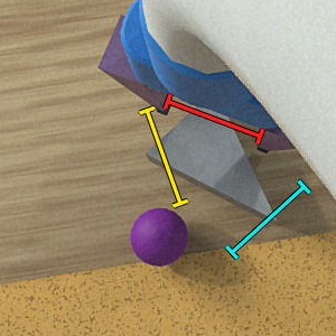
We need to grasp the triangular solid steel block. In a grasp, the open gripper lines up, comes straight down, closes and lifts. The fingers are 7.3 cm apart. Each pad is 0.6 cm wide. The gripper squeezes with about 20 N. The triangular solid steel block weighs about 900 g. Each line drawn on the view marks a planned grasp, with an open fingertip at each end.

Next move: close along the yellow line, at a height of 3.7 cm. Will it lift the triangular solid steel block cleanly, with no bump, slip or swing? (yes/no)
no
